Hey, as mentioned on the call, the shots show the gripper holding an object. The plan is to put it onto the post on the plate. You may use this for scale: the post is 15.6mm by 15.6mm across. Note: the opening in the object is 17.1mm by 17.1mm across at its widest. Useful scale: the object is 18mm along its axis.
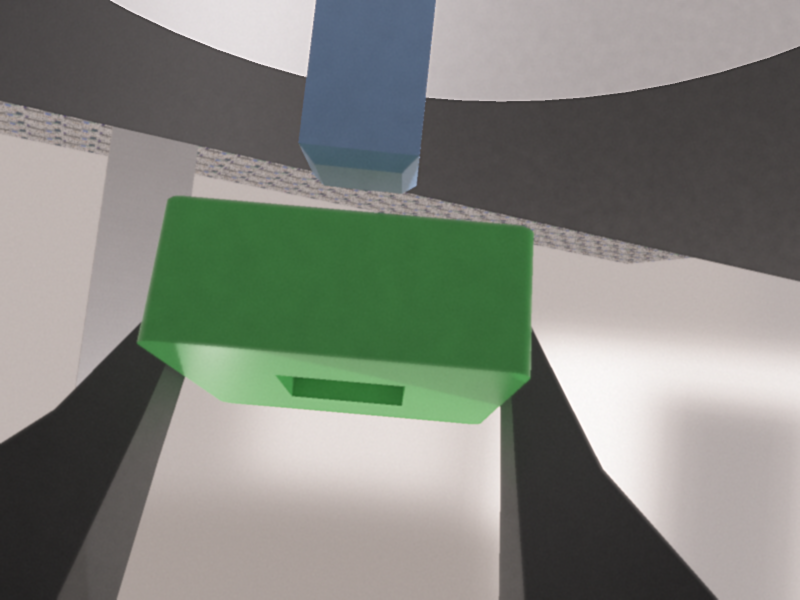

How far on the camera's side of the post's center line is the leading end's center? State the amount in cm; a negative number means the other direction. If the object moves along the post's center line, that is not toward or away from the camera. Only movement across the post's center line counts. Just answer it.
-0.87

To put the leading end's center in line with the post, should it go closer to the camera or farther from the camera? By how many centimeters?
closer, 0.87 cm

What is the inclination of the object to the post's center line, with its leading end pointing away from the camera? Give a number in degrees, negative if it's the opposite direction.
+13.3
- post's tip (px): x=360, y=180
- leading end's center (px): x=356, y=273
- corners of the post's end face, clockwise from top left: x=314, y=164, x=402, y=173, x=401, y=194, x=324, y=185
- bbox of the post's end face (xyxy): [314, 164, 402, 194]
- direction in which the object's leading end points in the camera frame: [0.08, -0.95, 0.30]
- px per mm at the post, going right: 7.2

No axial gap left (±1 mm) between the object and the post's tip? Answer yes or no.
no
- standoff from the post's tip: 1.20 cm
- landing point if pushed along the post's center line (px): x=365, y=194
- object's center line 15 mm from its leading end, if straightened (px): x=345, y=372
